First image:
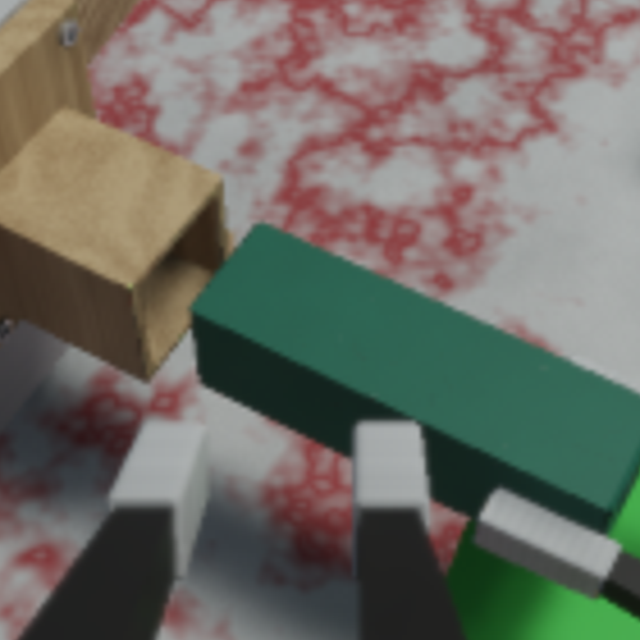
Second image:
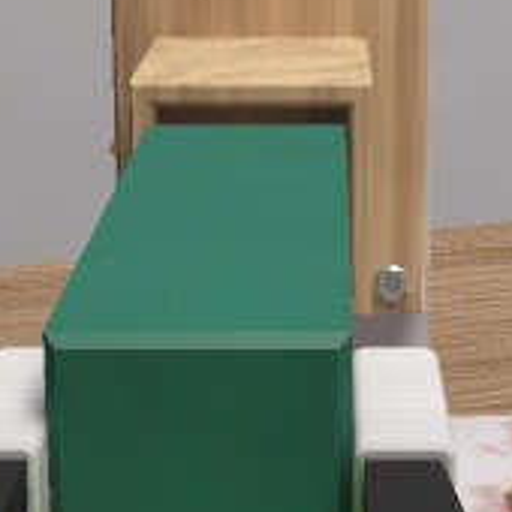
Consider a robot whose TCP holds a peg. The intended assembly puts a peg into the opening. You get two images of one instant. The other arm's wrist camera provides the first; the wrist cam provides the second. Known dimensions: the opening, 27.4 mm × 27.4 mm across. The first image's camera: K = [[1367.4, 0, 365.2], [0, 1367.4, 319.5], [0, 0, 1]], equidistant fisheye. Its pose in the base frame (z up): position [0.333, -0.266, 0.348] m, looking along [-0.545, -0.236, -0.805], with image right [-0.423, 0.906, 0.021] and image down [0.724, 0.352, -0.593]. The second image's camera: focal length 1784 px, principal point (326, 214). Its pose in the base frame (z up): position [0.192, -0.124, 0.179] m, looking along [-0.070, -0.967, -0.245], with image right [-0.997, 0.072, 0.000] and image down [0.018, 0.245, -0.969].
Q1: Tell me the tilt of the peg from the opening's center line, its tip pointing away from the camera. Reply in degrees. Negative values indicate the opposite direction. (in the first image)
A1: 0
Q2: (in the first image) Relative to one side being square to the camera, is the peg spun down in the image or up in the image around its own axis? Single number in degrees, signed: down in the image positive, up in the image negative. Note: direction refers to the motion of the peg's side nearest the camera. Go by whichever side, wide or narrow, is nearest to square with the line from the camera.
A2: -31
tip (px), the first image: (225, 301)
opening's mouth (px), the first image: (184, 282)
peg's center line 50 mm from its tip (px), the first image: (434, 401)
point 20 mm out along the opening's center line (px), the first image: (264, 319)
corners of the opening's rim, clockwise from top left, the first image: (215, 198), (223, 277), (155, 363), (141, 286)
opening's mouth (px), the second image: (251, 202)
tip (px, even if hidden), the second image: (247, 218)
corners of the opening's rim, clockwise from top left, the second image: (154, 108), (347, 108), (346, 293), (158, 293)
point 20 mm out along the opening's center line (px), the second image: (245, 238)
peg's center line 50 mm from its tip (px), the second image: (227, 330)
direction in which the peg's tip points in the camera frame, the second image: [0.00, -0.25, 0.97]
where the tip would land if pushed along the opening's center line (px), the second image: (250, 200)
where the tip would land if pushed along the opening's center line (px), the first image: (184, 282)
